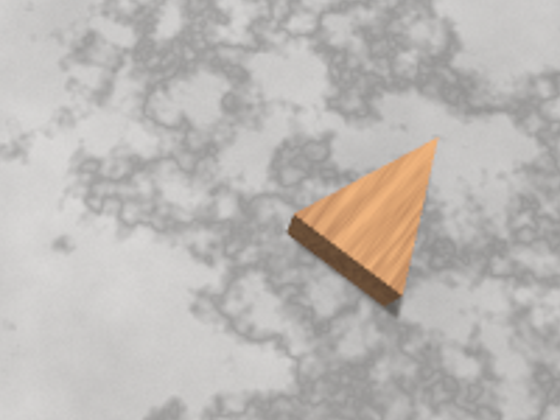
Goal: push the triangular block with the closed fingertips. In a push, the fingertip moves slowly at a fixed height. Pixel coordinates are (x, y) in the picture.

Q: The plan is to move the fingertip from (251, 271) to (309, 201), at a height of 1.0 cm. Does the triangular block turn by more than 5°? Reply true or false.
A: true

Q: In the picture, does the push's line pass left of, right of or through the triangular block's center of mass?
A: Left of it

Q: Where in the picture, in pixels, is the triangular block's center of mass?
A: (370, 224)

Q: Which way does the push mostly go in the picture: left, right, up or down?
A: up
